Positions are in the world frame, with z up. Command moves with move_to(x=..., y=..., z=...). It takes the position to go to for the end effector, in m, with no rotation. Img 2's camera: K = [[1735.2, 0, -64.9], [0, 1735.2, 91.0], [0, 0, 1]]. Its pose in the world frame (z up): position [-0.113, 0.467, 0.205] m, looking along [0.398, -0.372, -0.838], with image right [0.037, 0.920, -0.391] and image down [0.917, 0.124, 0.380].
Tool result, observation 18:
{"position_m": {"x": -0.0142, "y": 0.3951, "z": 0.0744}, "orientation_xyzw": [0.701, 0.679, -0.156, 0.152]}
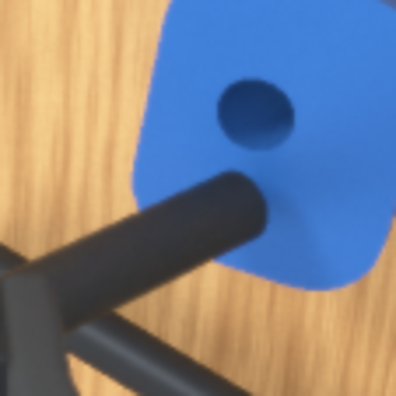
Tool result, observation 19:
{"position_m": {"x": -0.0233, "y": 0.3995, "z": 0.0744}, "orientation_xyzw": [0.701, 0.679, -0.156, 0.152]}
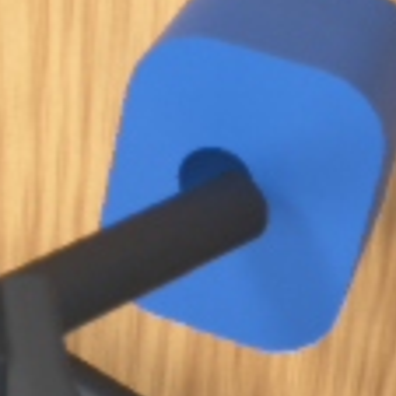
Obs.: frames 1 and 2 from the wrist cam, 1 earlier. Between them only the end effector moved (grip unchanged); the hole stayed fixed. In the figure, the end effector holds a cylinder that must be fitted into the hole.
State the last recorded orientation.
[0.701, 0.679, -0.156, 0.152]
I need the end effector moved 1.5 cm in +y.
move_to(x=-0.0233, y=0.4145, z=0.0744)
